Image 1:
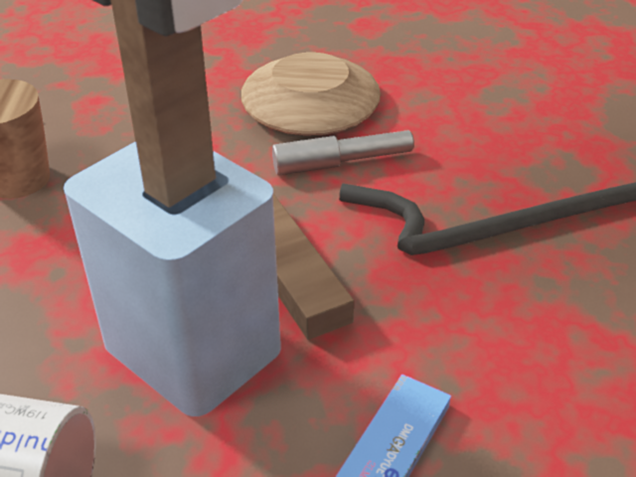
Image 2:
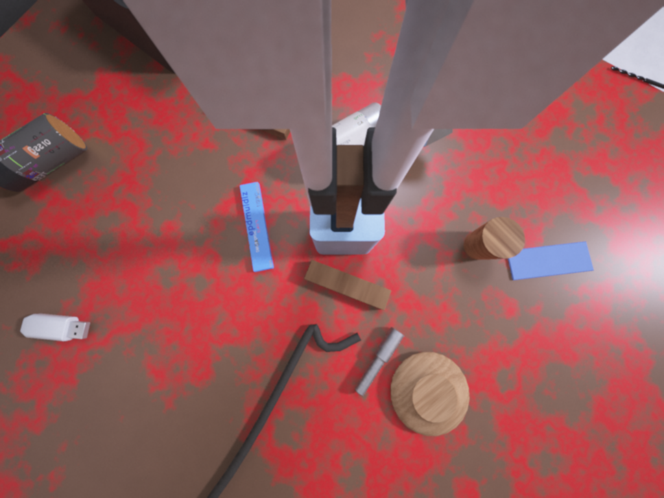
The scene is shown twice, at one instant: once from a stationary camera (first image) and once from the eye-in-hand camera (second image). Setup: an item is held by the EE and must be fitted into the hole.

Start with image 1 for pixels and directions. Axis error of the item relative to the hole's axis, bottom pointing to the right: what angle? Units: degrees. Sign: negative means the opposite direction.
0
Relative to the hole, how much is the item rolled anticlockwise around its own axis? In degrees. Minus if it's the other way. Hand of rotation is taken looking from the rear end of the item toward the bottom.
0
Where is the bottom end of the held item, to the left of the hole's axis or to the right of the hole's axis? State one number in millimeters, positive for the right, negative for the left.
-1.4
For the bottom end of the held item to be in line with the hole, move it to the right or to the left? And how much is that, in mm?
Right, 1.4 mm
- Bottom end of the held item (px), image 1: [180, 185]
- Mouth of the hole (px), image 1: [186, 187]
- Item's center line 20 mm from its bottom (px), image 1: [171, 120]
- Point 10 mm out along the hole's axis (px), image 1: [181, 155]
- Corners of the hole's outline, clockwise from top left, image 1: [137, 194], [196, 158], [233, 180], [174, 217]
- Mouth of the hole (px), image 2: [342, 215]
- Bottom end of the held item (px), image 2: [344, 214]
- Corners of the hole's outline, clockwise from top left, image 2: [330, 200], [353, 200], [353, 232], [330, 232]
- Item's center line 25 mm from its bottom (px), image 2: [346, 201]
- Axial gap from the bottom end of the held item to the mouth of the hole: 0.2 mm
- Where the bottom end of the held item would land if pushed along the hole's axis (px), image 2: [344, 214]
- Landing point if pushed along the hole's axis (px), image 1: [180, 185]
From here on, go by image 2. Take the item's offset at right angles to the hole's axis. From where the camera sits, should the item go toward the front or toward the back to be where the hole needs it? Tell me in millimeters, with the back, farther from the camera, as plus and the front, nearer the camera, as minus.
-0.8 mm
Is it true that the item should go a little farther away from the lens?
No
